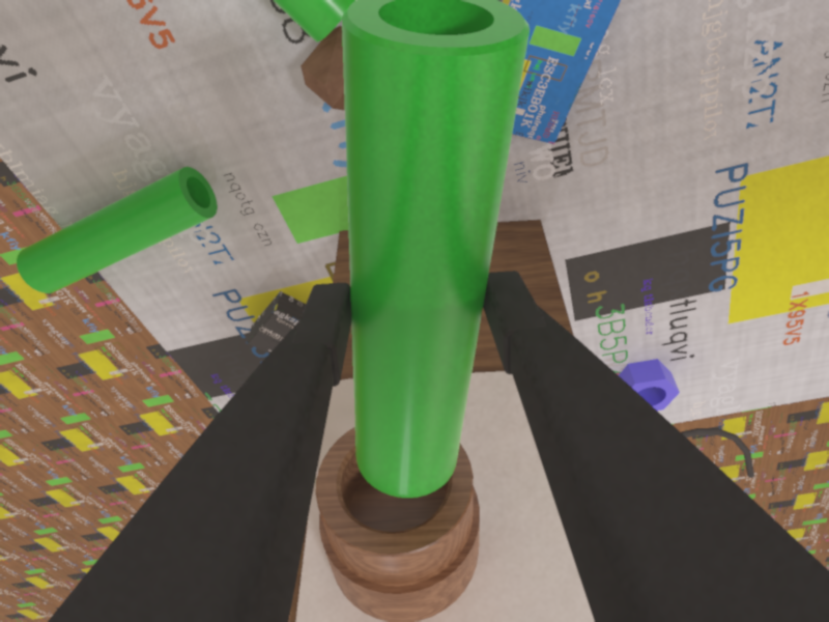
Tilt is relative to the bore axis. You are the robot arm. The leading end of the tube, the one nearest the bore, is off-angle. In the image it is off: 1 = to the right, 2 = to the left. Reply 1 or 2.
2

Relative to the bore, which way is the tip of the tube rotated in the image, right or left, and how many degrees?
Left, 6.0 degrees

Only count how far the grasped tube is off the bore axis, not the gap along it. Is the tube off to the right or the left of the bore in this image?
The right

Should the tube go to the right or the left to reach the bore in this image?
The left
